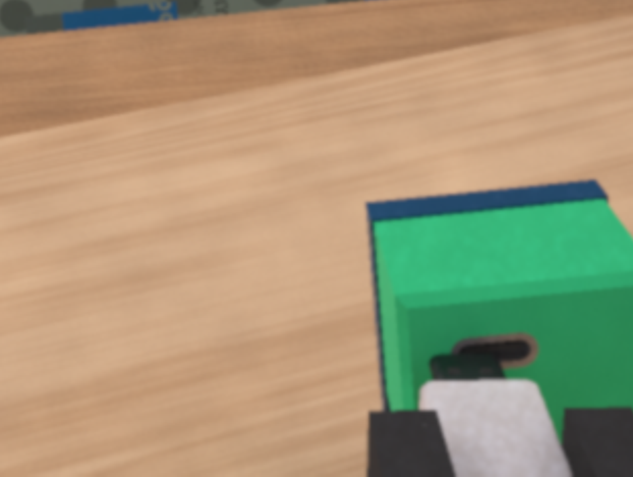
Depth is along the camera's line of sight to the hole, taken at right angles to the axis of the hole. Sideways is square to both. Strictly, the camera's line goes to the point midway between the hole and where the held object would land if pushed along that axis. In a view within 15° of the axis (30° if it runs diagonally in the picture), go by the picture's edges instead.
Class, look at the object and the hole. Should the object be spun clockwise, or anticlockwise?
anticlockwise
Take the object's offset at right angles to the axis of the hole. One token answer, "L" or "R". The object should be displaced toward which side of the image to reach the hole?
R
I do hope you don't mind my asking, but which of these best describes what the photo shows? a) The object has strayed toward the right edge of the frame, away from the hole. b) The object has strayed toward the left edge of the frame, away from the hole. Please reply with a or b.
b
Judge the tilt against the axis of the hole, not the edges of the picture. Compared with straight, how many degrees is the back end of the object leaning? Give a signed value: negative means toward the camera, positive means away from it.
+5°
